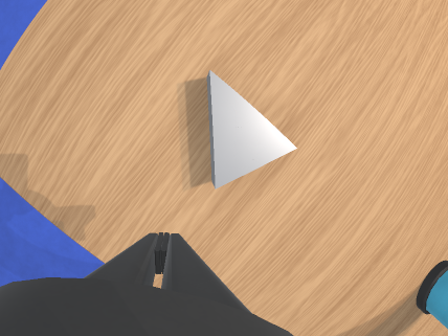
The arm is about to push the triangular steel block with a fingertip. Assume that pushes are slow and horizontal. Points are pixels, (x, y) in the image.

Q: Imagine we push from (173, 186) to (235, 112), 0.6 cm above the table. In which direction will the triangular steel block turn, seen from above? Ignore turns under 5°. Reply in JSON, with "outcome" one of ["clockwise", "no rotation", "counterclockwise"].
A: {"outcome": "clockwise"}
